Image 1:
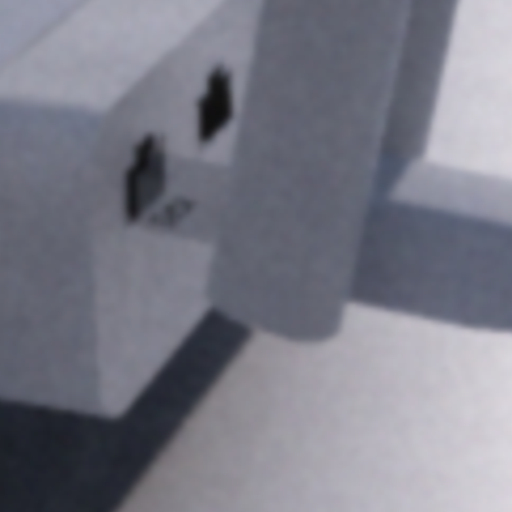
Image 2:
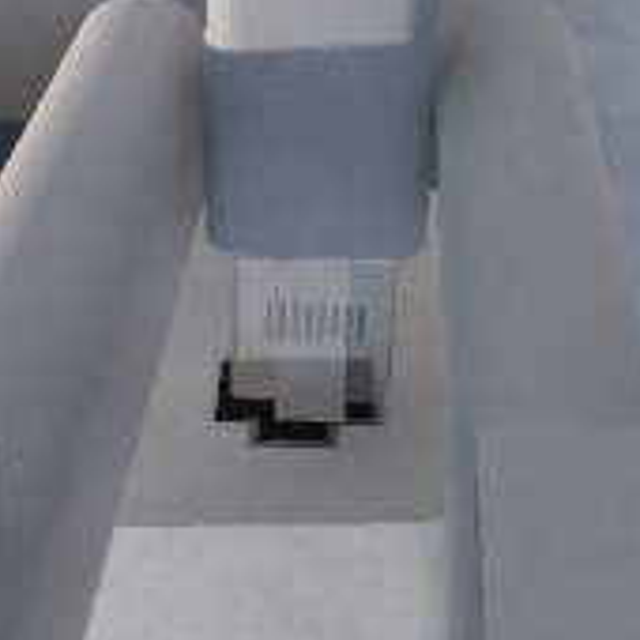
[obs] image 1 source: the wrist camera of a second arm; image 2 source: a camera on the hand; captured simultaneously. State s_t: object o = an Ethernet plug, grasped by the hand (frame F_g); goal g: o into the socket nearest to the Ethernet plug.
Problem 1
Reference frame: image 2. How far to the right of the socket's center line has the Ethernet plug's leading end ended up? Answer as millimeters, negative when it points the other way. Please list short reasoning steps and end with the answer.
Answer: Tip at x=312, y=373, socket at x=296, y=389
Gap along the axis ≈ 2.1 mm
Pushed straight in, it lands at x=313, y=394
Its miss has a component of 16.9 px to the right
Scale that way ≈ 13.27 px/mm
Offset = 16.9 / 13.27 = 1.3 mm
=> 1.3

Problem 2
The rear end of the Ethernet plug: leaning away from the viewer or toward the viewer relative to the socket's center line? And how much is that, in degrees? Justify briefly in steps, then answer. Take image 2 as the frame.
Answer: Tip at x=312, y=373
30 mm back along its center line: x=325, y=22
If it were straight, that would be at x=295, y=29
The difference has a component of 6.6 px away from the viewer
At about 7.56 px/mm, that's 6.6 / 7.56 = 0.9 mm
Its rear end leans asin(0.9 / 30) = 2° that way, so its tip points toward the viewer
=> Away, 2°
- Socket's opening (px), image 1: x=146, y=182
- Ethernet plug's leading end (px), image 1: x=157, y=183
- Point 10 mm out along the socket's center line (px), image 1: x=221, y=192
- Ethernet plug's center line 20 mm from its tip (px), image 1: x=306, y=214
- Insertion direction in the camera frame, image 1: [-0.94, -0.04, 0.35]
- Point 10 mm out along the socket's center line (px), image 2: x=290, y=283
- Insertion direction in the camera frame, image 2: [0.01, 0.89, 0.46]
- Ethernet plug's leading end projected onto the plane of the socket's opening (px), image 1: x=141, y=181
